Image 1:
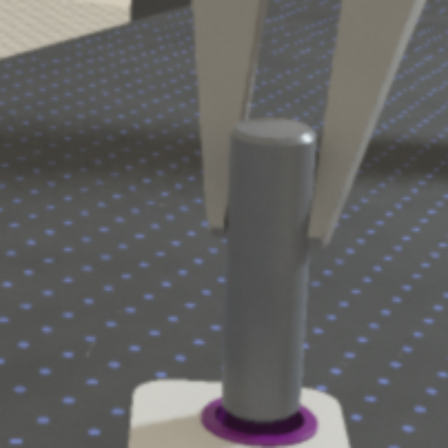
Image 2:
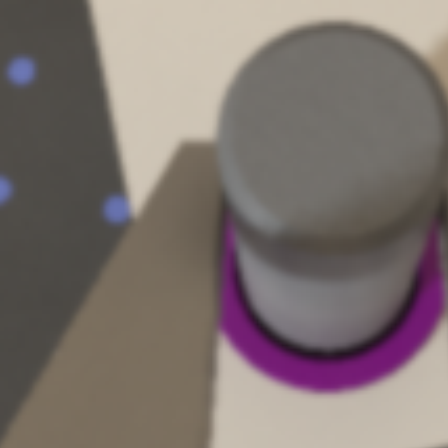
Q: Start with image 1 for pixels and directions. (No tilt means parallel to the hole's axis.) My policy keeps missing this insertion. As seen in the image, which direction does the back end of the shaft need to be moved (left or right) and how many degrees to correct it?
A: Right, 2.4 degrees
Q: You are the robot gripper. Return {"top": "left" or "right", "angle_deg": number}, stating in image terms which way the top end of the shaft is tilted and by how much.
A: {"top": "left", "angle_deg": 2.4}
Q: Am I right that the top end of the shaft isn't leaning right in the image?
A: Yes
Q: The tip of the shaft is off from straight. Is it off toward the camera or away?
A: away
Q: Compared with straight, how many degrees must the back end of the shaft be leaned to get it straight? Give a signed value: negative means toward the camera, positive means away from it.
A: +2.6°
